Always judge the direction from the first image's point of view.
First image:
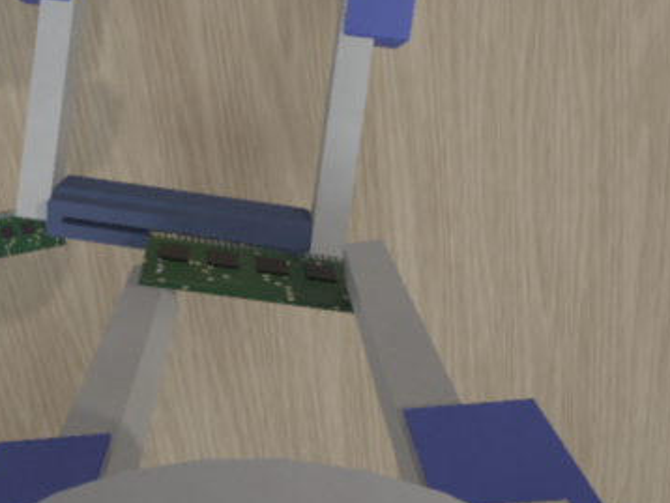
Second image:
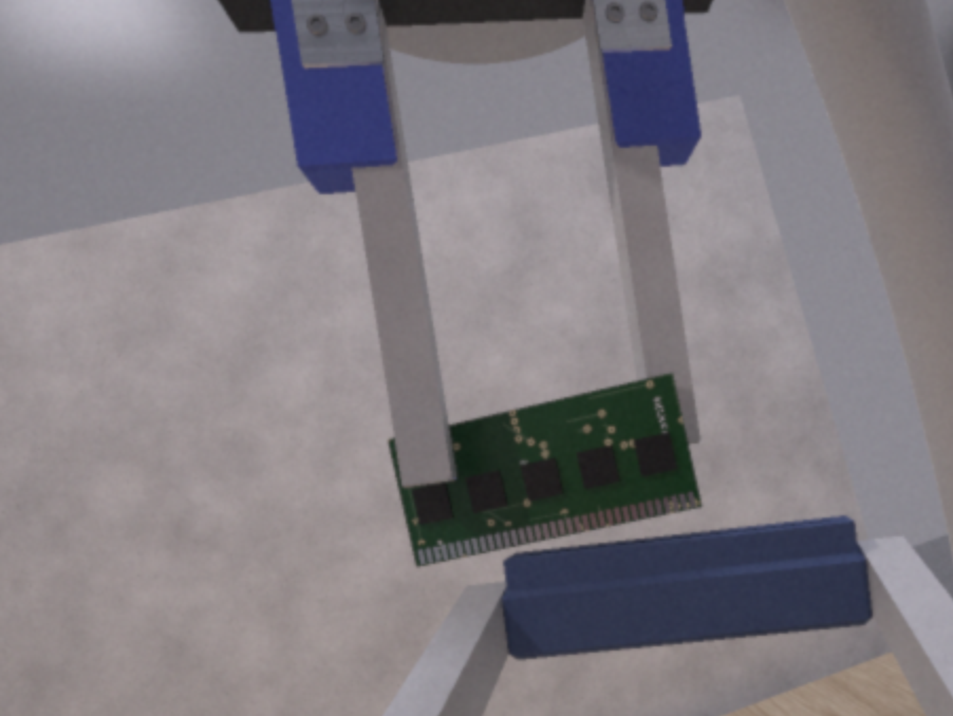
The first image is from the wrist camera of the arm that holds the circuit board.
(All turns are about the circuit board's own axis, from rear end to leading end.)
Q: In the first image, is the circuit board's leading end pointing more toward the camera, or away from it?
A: away

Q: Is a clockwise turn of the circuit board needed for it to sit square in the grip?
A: no
